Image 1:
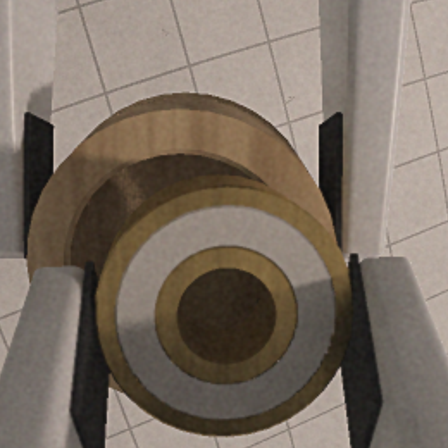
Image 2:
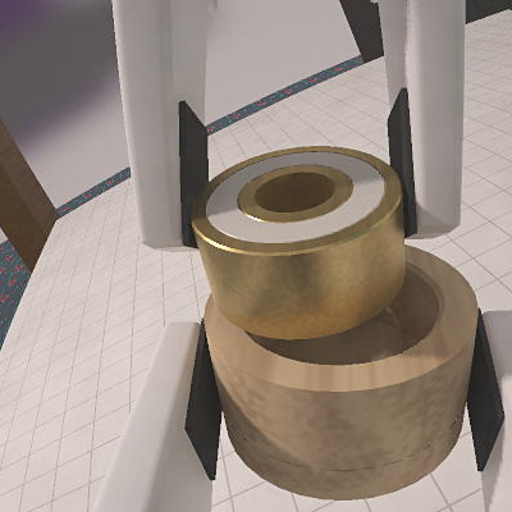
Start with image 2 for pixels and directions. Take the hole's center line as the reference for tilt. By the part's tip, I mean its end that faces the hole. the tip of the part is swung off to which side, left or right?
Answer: right
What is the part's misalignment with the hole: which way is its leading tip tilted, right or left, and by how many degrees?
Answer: Right, 3.8 degrees
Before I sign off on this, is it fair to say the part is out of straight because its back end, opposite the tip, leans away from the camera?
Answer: No
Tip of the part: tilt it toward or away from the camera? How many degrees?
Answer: Toward, 6.9°
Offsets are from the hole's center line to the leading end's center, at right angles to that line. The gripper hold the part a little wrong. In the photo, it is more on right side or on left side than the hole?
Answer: Left side
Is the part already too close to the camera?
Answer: No
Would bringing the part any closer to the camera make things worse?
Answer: No
